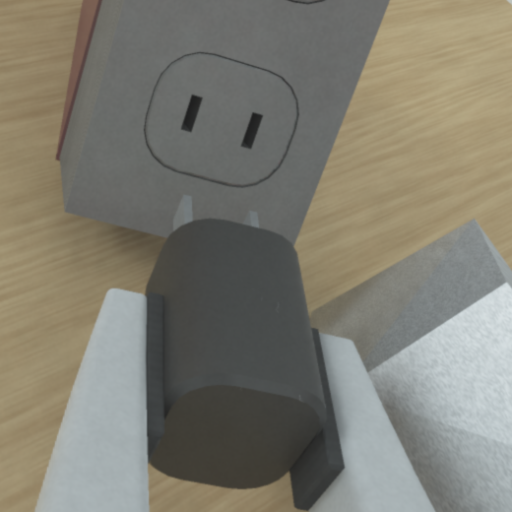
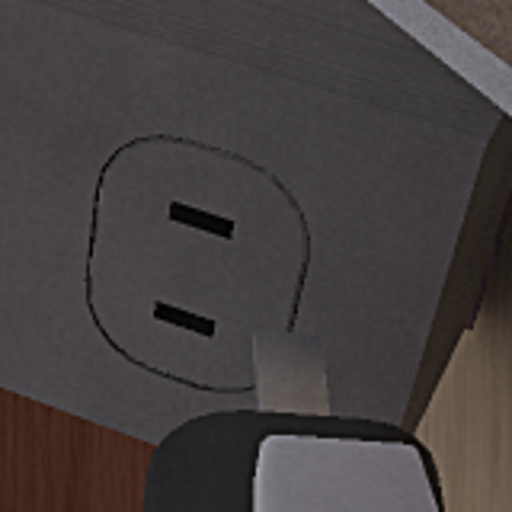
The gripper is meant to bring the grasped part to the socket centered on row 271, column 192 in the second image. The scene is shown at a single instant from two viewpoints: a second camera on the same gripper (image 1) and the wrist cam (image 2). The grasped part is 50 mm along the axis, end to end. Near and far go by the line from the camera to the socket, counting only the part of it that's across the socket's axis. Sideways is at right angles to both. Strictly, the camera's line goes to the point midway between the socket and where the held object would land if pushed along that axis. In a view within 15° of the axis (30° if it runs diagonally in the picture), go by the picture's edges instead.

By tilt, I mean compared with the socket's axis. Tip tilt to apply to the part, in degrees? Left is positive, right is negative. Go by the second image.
-21°

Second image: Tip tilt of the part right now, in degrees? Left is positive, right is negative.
+21°

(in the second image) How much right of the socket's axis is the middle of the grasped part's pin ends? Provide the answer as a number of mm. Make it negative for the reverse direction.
13.8

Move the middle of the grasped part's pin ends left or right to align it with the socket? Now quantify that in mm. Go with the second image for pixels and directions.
left, 13.8 mm

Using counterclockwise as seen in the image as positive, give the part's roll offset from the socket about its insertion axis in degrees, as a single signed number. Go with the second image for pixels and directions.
2
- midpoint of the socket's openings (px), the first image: (222, 122)
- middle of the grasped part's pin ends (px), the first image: (214, 214)
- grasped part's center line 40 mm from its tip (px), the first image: (227, 385)
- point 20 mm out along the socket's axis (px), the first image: (246, 146)
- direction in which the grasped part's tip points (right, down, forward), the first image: [0.03, -0.68, 0.73]
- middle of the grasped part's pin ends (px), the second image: (277, 387)
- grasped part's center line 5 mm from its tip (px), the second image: (279, 421)
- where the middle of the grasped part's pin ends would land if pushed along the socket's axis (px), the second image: (323, 312)
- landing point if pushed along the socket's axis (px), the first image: (200, 192)

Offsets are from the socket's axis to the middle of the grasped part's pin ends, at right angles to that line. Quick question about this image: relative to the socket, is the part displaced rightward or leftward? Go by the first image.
It's displaced leftward.

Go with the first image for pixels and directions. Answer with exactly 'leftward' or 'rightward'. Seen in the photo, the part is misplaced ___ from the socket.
leftward
